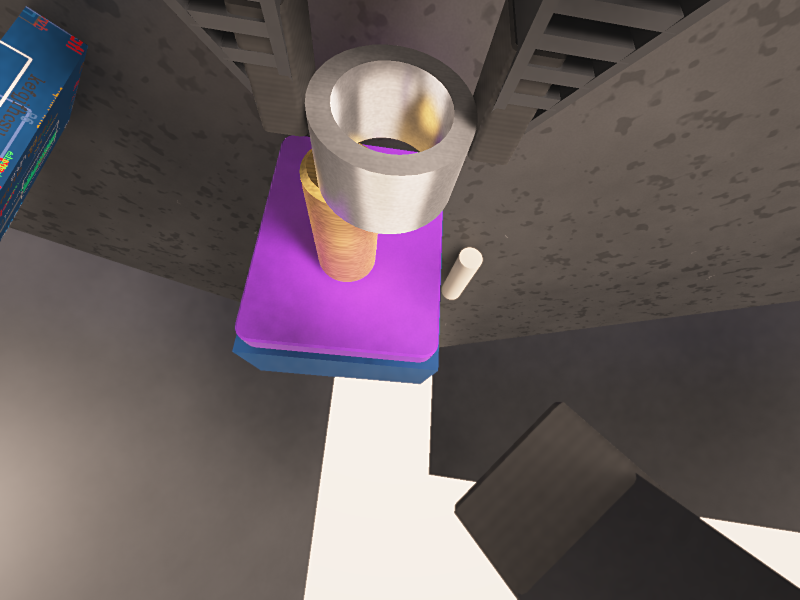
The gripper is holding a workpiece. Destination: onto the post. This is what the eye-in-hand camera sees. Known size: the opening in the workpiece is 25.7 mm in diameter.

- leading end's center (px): (385, 175)
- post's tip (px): (341, 166)
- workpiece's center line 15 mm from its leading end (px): (390, 130)
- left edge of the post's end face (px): (306, 164)
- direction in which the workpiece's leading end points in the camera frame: [-0.11, 0.34, 0.93]
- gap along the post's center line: 3.2 mm
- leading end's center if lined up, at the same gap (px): (341, 157)
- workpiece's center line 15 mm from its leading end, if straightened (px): (390, 129)
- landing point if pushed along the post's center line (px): (385, 183)

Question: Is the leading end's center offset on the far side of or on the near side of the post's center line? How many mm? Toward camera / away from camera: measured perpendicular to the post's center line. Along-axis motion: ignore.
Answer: near side, 5.0 mm

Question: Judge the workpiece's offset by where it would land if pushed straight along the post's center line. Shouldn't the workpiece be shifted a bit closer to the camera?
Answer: No

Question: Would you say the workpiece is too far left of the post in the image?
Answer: No

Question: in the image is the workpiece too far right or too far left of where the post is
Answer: too far right

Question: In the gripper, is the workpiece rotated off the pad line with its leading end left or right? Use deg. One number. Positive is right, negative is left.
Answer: -0.1
